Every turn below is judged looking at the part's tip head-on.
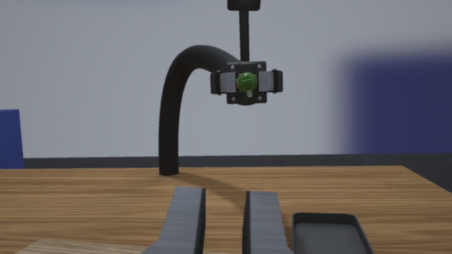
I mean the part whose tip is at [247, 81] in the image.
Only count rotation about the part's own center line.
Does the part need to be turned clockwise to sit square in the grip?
yes
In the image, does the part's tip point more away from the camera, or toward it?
toward
